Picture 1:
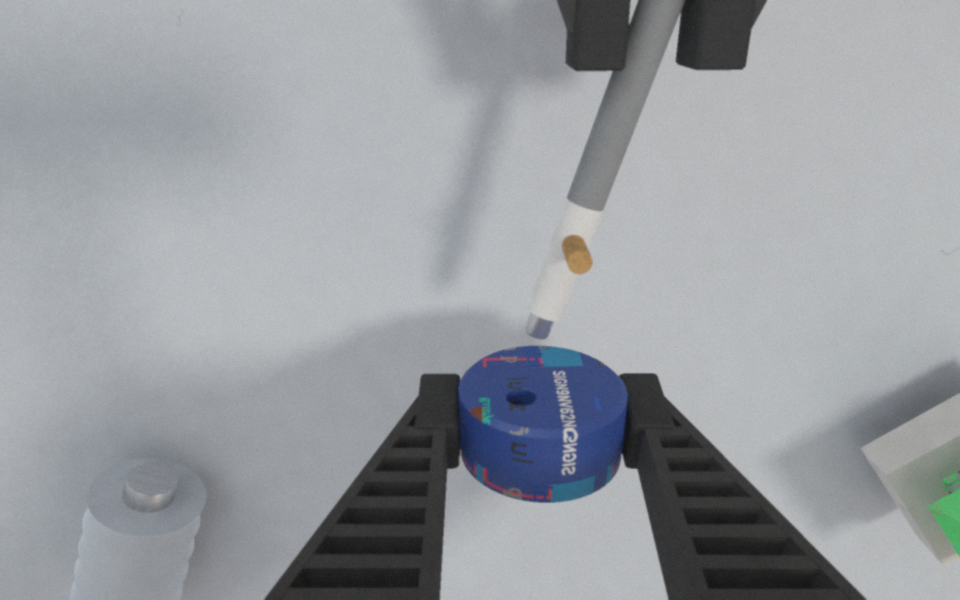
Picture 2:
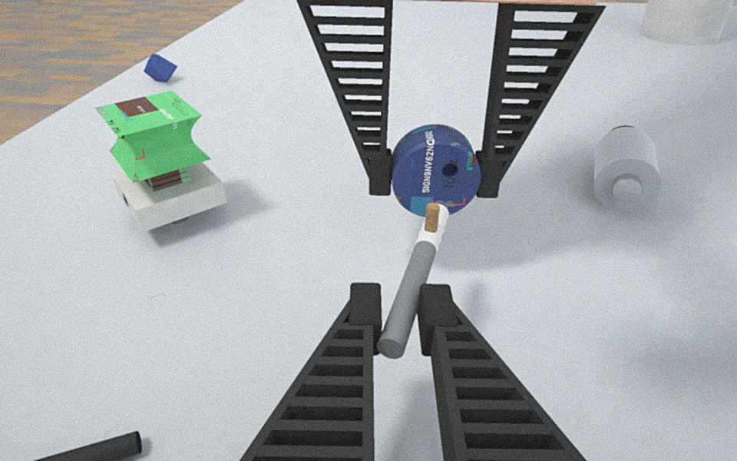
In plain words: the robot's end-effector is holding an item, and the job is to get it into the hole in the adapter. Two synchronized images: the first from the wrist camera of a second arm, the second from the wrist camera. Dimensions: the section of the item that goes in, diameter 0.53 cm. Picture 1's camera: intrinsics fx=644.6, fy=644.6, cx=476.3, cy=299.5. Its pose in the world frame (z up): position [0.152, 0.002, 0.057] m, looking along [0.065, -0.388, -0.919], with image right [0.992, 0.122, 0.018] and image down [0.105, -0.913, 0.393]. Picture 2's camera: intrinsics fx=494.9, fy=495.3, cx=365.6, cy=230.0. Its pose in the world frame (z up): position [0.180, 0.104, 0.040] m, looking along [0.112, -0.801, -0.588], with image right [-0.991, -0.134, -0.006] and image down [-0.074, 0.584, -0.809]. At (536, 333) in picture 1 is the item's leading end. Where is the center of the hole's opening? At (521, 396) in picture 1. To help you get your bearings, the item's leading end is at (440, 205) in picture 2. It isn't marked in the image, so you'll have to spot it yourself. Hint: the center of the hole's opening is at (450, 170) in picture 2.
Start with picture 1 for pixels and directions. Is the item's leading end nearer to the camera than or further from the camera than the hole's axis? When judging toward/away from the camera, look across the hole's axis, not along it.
further
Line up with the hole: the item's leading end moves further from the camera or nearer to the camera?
nearer
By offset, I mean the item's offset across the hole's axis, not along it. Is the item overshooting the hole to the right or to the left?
right
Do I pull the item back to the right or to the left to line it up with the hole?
left
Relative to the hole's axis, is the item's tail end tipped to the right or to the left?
right
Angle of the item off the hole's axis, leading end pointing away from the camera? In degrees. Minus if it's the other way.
-2
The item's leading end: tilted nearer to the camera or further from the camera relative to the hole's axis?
nearer
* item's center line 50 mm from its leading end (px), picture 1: (628, 88)
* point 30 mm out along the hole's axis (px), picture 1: (524, 252)
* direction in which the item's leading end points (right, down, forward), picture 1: [-0.29, 0.87, 0.39]
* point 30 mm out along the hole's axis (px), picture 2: (462, 214)
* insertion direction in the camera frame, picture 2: [0.00, -0.57, 0.82]
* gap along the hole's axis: 8 mm
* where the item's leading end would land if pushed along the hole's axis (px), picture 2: (438, 194)
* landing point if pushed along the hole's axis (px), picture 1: (534, 369)
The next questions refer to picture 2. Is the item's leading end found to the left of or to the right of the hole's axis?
left
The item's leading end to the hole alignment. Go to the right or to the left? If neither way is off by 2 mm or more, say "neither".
right
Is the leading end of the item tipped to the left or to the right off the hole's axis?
right
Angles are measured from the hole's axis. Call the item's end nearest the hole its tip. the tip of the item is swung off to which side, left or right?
right
